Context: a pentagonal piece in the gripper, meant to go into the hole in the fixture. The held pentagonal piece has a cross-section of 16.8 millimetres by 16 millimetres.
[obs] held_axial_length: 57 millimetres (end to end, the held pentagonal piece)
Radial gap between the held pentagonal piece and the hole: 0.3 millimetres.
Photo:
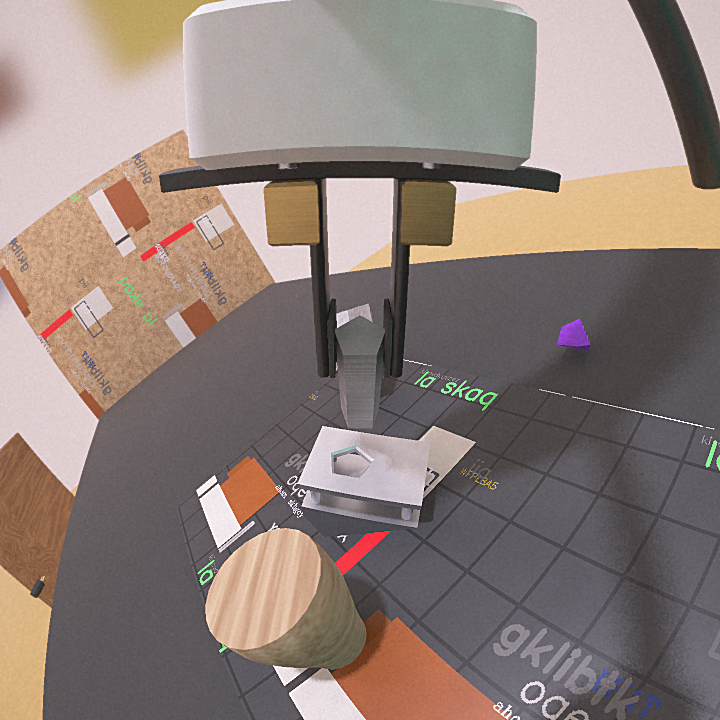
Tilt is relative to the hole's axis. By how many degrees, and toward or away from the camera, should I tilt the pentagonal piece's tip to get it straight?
23 degrees, toward the camera.
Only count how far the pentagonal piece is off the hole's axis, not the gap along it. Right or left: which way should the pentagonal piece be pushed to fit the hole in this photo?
It should be pushed to the left.
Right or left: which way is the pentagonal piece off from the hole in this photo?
It's off to the right.
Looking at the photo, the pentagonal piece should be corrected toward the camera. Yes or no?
Yes
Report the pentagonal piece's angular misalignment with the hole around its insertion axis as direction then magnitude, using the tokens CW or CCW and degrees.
CCW 13
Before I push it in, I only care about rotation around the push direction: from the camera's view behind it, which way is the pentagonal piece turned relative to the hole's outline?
Counterclockwise
